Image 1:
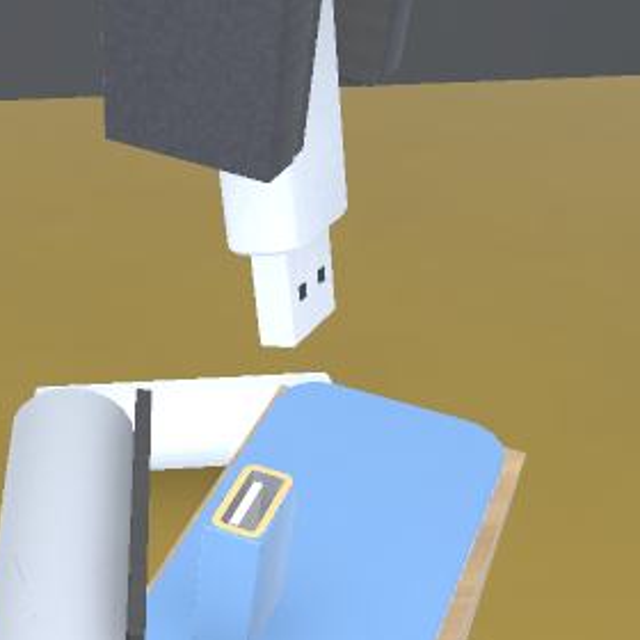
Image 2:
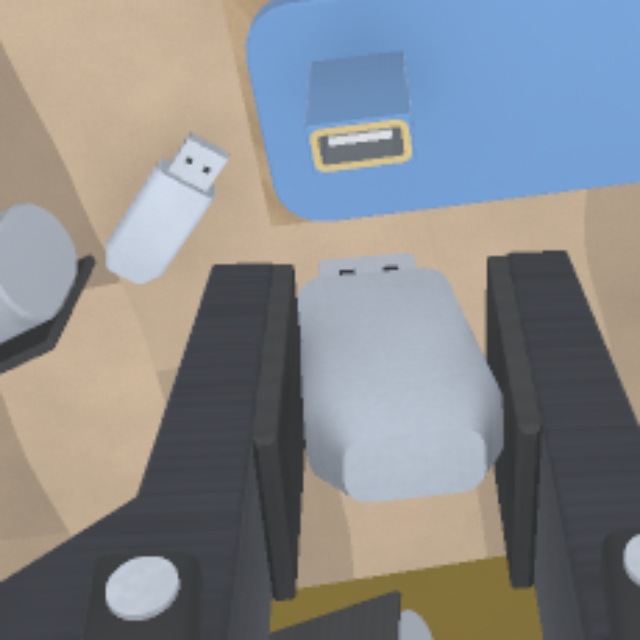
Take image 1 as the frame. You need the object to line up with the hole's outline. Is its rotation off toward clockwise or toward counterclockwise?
It's off toward clockwise.
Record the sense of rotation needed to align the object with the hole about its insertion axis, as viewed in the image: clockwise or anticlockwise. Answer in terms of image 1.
anticlockwise
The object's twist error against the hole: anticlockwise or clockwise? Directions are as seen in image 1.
The twist error is clockwise.
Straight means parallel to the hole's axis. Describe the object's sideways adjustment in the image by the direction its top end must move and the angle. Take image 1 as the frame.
Right, 13°
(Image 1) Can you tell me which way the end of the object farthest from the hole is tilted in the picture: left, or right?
Left
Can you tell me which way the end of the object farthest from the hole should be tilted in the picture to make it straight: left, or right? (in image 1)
Right
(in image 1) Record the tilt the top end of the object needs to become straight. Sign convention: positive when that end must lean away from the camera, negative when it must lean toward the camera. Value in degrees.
-10°
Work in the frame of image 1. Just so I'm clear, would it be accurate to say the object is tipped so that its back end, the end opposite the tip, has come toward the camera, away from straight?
No
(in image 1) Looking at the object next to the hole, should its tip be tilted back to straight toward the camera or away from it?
Its tip should be tilted back away from the camera.
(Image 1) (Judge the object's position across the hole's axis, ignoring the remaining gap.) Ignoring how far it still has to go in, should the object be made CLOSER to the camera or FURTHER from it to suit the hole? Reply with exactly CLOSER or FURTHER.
FURTHER
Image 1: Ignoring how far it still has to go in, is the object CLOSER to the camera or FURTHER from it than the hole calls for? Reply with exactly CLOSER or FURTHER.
CLOSER
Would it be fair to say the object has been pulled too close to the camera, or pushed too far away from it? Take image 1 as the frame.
pulled
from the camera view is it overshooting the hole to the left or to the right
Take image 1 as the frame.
to the right
